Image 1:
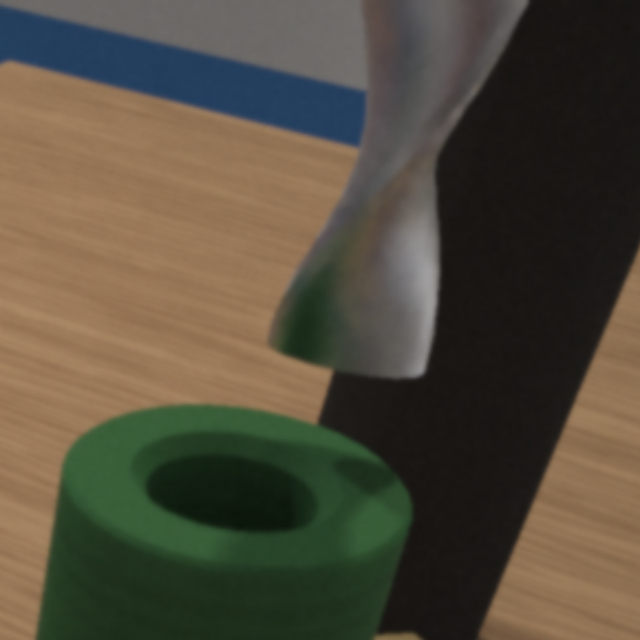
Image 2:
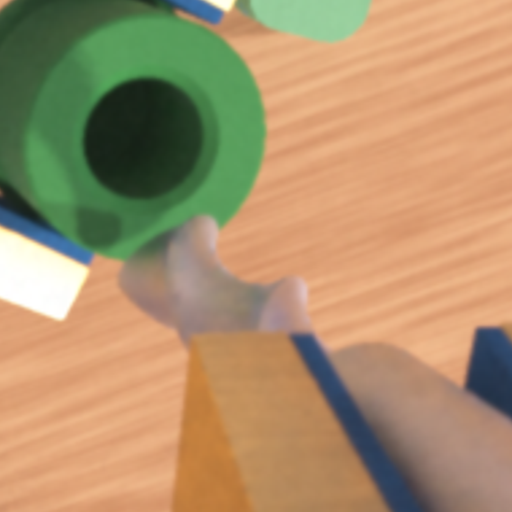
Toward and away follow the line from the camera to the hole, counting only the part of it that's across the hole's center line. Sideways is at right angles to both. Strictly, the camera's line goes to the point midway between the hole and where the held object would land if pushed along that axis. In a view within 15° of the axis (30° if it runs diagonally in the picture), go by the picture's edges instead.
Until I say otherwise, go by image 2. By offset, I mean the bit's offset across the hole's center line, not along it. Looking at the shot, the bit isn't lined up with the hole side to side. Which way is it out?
Right

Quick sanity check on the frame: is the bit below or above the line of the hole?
Below

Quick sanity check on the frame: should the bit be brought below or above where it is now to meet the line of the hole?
Above
